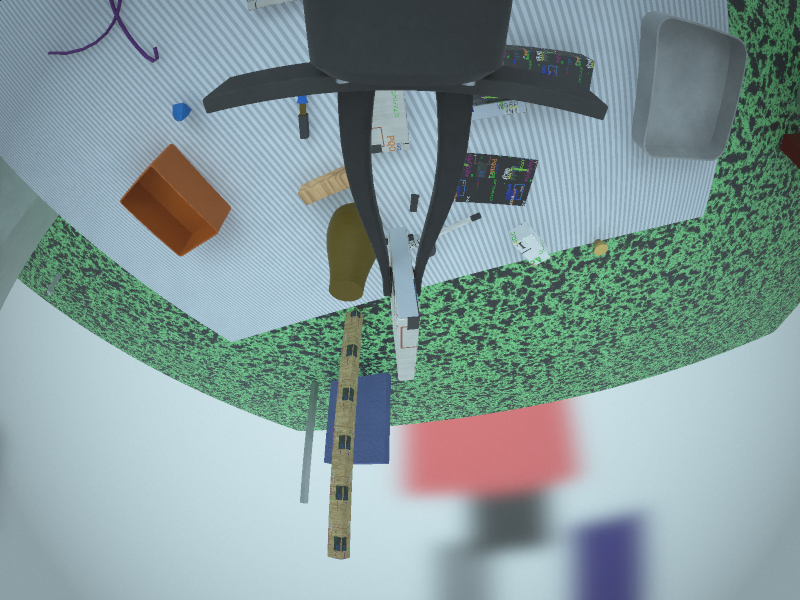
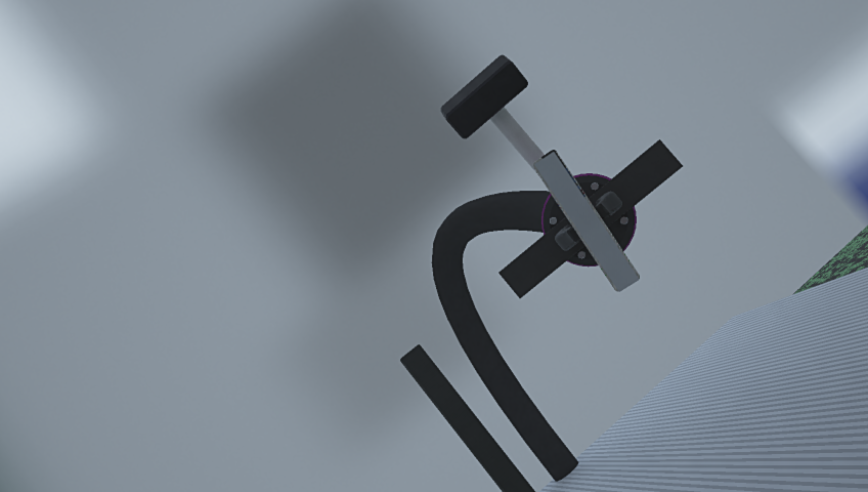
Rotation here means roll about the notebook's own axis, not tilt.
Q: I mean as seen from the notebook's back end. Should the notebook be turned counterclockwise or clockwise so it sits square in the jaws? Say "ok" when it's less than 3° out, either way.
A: clockwise

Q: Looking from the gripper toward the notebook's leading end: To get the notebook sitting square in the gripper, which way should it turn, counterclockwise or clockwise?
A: clockwise

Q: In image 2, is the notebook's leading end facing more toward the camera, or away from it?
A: toward

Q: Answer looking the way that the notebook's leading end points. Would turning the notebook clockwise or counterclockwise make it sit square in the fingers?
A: clockwise

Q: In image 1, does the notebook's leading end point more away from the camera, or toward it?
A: away
